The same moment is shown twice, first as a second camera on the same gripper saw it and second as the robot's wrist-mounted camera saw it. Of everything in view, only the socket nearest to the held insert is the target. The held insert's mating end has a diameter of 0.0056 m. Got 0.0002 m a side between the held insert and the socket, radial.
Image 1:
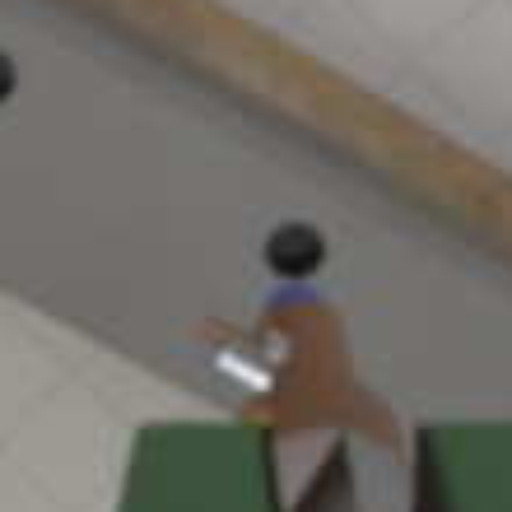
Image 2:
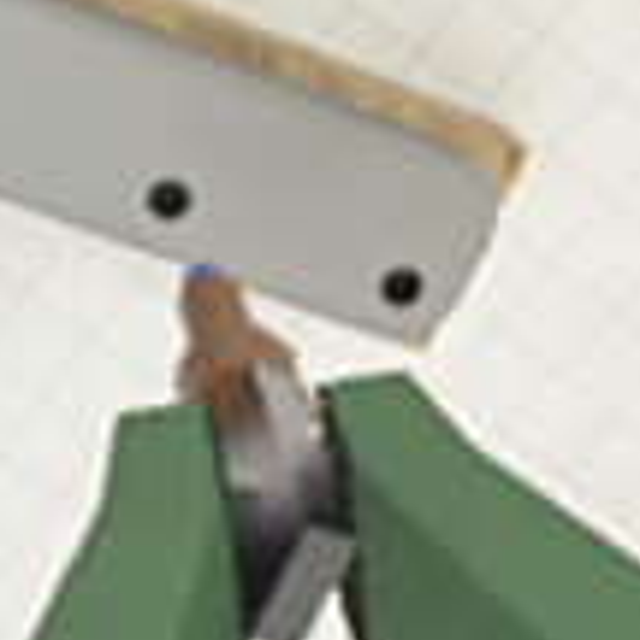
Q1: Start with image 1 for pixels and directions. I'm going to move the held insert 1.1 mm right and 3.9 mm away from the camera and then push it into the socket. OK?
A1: Yes. It's already straight, so go ahead.
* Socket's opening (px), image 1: (294, 251)
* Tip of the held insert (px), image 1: (295, 314)
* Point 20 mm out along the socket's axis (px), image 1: (311, 332)
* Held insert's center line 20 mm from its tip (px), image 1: (309, 404)
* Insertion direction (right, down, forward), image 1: [0.00, -0.40, 0.92]
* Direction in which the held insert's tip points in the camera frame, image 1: [0.02, -0.37, 0.93]
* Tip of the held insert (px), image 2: (203, 283)
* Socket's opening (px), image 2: (169, 200)
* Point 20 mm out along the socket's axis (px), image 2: (180, 245)
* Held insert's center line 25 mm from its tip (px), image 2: (230, 365)
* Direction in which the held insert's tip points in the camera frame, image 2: [-0.02, -0.44, 0.90]
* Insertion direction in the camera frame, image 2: [0.01, -0.42, 0.91]
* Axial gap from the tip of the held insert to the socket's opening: 24.7 mm
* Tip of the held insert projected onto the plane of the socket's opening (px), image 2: (187, 223)
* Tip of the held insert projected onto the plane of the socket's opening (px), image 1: (275, 215)

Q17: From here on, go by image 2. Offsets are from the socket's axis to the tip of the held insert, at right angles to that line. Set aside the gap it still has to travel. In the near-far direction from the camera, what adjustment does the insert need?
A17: Move it nearer the camera.

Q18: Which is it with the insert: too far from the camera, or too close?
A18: Too far from the camera, 3.8 mm.
